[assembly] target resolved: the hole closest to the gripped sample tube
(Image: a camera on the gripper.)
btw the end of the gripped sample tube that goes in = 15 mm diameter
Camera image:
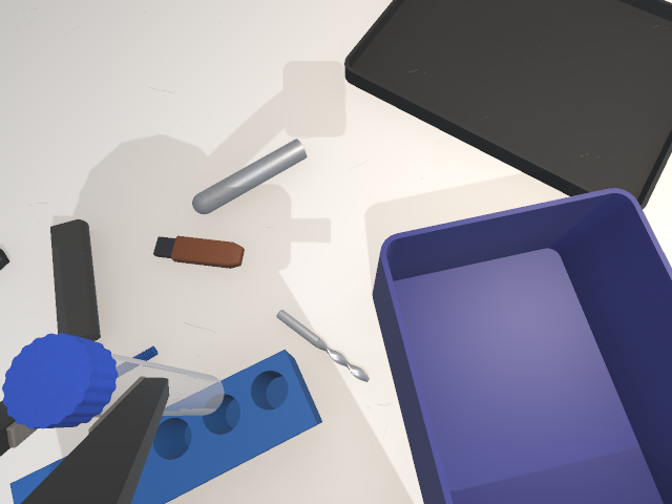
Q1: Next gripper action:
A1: Tilt the gripped sample tube's rear end 3° toward the camera, pivoting on its tip. Shift the gripped sample tube 7 mm down in the image and 2 mm away from the camera. Then guide it straight in.
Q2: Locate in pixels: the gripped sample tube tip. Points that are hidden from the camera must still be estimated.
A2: (206, 394)
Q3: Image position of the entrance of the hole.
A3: (221, 413)
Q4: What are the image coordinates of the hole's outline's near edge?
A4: (240, 414)
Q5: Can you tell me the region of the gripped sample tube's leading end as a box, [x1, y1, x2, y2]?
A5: [189, 376, 223, 412]
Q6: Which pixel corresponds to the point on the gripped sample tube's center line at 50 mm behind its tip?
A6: (142, 388)
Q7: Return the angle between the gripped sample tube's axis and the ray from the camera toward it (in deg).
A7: 21°
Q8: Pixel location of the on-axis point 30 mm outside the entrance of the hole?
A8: (200, 414)
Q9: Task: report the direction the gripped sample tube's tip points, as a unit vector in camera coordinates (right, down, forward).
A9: [0.09, 0.34, 0.94]
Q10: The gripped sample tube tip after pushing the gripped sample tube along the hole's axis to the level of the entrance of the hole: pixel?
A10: (228, 396)
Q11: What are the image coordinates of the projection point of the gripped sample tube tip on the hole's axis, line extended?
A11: (198, 414)
